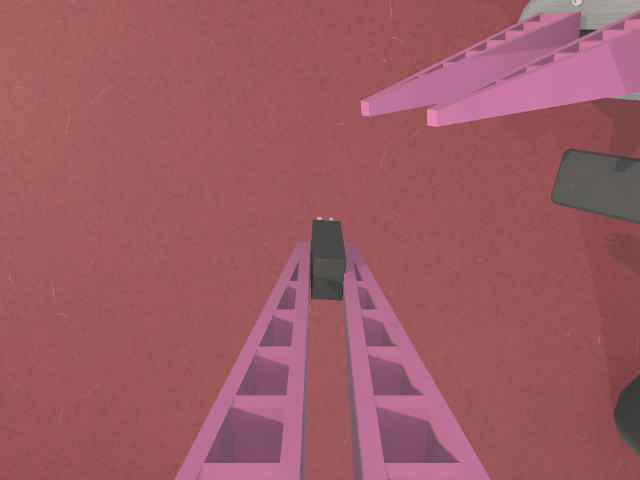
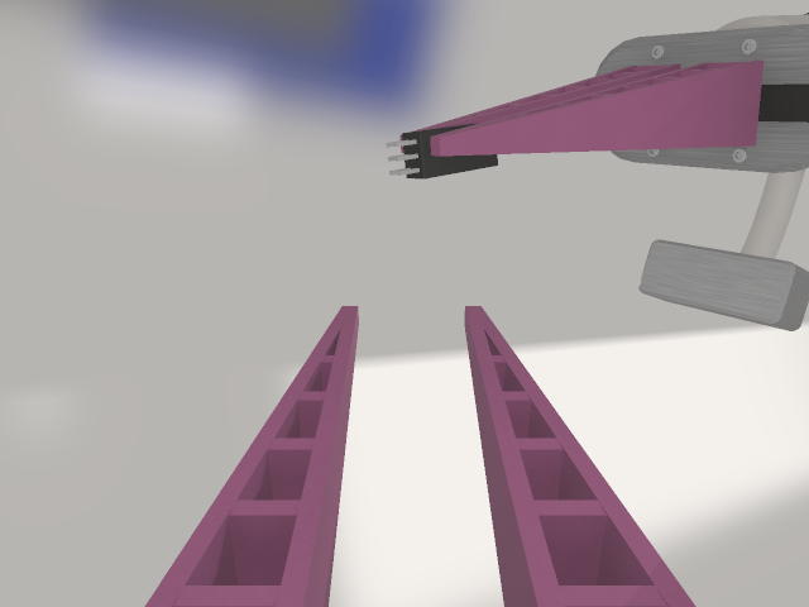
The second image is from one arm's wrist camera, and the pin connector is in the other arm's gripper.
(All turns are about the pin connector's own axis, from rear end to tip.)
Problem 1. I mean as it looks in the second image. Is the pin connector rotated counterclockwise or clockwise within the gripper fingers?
Counterclockwise

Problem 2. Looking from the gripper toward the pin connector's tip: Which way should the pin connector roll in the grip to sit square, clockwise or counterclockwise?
Counterclockwise
